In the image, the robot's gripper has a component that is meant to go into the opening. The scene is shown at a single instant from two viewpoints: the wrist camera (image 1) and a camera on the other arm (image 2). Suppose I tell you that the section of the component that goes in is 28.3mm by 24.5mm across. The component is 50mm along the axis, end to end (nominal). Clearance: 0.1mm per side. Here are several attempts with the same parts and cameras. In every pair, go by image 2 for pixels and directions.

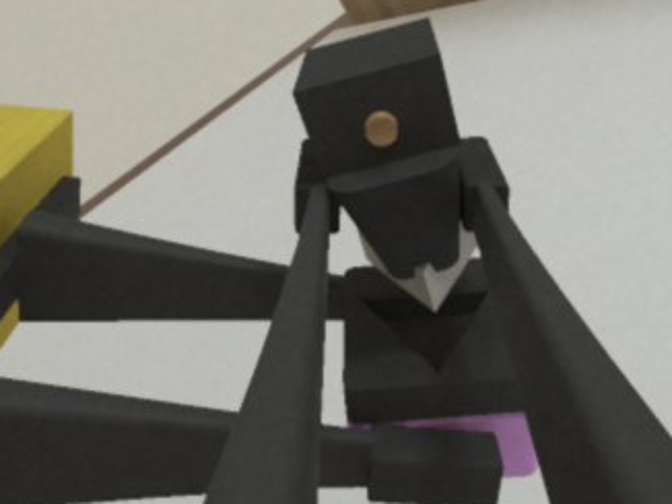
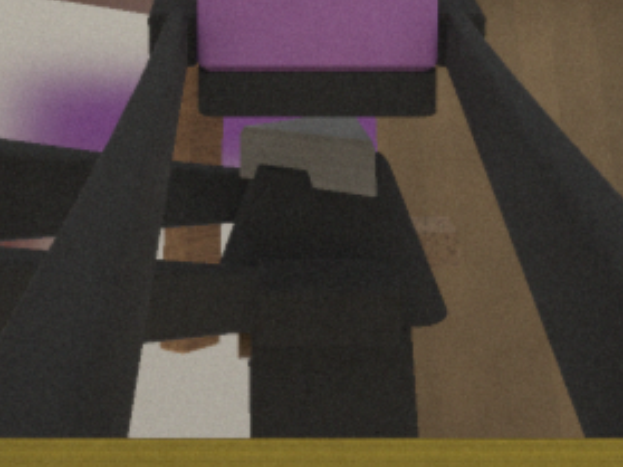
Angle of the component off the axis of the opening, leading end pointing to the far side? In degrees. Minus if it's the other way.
+11.5
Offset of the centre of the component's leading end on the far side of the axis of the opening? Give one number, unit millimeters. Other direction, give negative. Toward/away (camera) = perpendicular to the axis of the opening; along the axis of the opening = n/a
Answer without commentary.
+1
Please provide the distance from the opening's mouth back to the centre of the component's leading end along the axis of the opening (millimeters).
10 mm

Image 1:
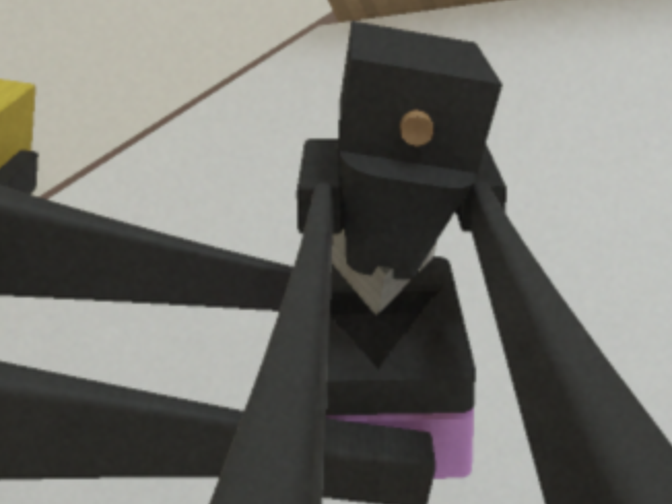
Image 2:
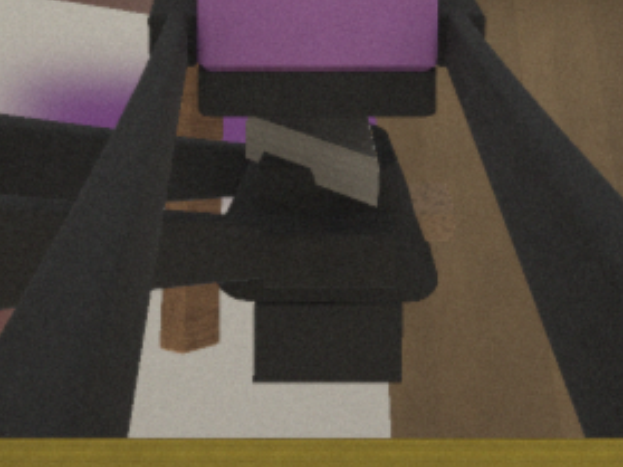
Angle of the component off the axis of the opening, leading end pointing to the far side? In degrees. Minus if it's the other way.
-10.6
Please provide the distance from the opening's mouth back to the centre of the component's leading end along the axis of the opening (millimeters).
8 mm

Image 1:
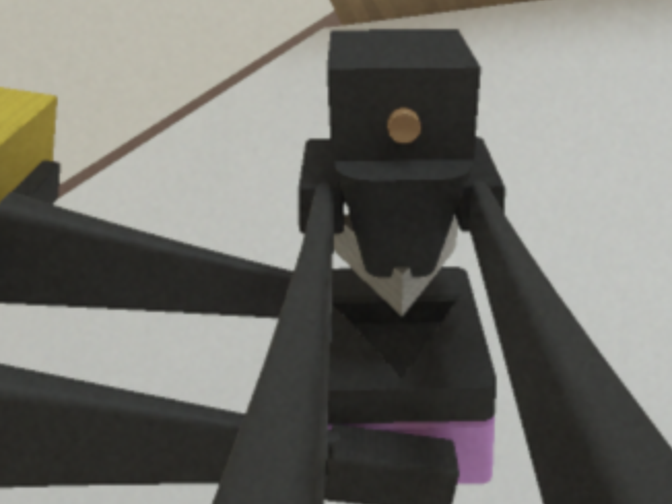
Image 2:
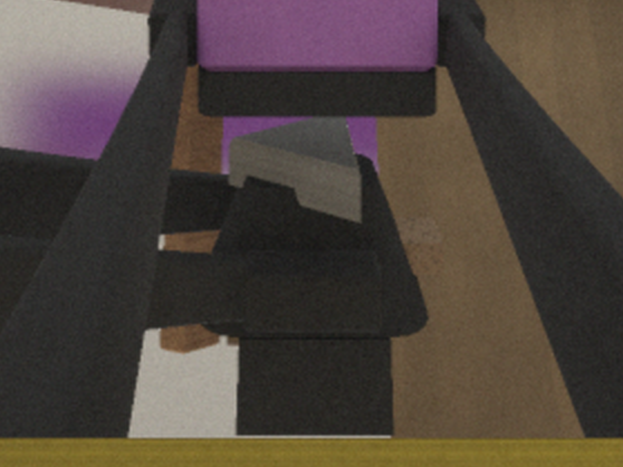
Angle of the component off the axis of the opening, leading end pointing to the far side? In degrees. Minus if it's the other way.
0.0
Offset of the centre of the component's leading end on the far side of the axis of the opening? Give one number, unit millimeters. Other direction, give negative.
0
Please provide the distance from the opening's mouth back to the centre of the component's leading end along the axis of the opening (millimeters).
12 mm

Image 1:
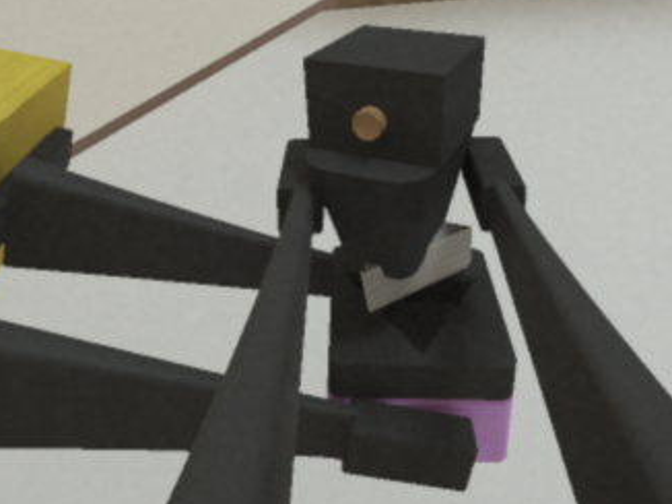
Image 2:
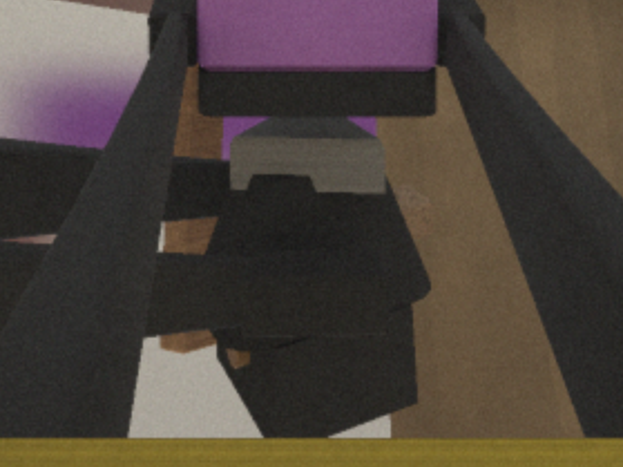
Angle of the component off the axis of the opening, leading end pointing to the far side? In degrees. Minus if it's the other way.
+2.4
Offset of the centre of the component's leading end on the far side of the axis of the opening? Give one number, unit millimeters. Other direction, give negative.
-4
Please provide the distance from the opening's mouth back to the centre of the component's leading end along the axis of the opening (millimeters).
7 mm

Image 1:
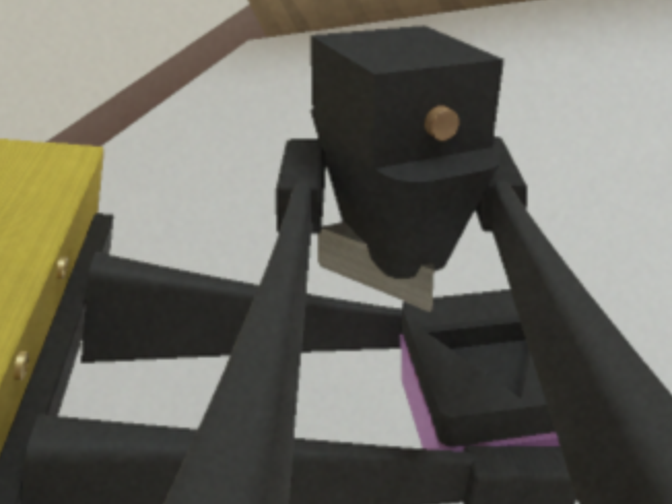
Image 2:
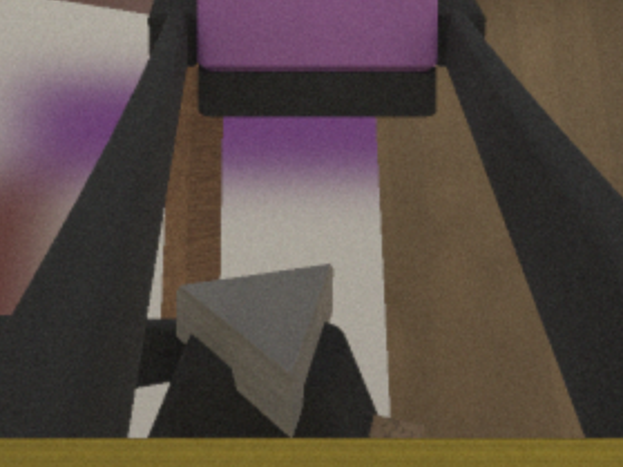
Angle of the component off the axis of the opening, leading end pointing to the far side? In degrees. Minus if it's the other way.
-2.2
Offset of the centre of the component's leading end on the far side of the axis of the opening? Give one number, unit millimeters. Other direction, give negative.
-27
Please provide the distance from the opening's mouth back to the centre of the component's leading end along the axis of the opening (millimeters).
28 mm
